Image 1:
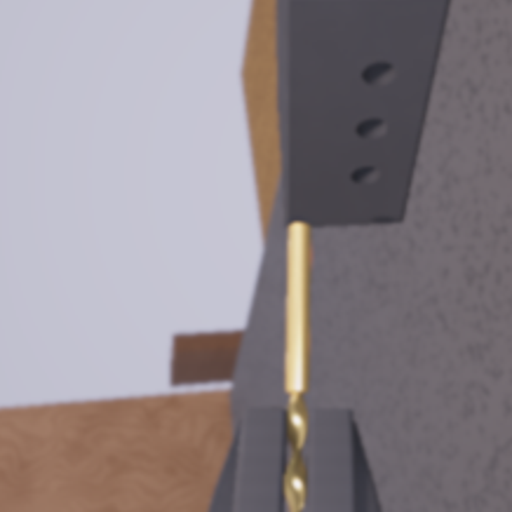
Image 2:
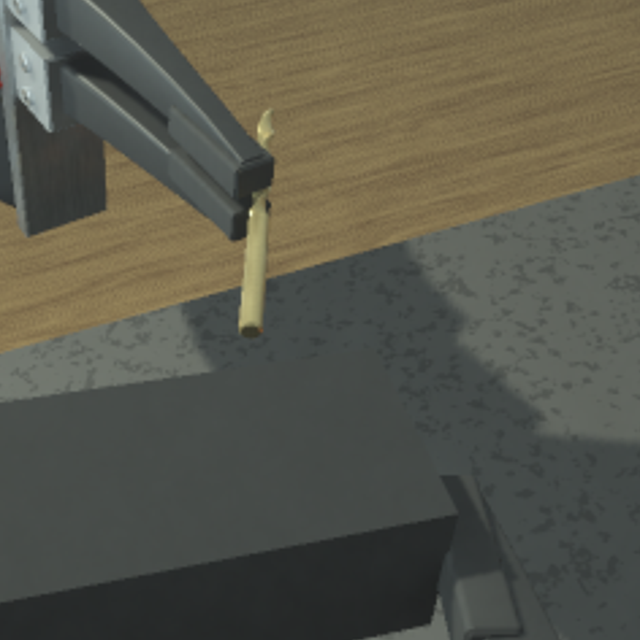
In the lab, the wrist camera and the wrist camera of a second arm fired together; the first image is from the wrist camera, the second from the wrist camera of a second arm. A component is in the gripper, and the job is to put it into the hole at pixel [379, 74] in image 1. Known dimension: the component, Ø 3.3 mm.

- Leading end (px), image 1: (300,225)
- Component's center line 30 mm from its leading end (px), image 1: (297,432)
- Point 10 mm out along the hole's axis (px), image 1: (388,132)
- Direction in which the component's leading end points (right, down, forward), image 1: [-0.01, -0.95, 0.32]
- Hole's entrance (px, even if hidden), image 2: (74,460)
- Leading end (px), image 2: (250,331)
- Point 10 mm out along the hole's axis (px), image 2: (68,404)
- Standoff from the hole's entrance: 8 mm
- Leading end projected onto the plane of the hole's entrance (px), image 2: (264,371)
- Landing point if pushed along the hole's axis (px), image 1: (297,182)
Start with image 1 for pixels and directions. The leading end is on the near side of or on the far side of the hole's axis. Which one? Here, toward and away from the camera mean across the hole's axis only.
Far side
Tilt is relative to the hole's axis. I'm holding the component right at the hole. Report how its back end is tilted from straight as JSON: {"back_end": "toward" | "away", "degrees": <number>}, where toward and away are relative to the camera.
{"back_end": "away", "degrees": 16}
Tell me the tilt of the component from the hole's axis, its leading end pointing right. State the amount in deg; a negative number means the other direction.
+6
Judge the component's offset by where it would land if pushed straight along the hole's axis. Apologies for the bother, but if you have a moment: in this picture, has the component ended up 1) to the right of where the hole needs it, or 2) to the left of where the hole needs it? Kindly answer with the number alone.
2
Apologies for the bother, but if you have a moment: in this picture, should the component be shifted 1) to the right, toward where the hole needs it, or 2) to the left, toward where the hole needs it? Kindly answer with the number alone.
1
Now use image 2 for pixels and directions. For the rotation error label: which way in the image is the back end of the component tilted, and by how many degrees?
Right, 17°
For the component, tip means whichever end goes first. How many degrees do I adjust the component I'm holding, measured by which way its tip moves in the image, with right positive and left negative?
17°
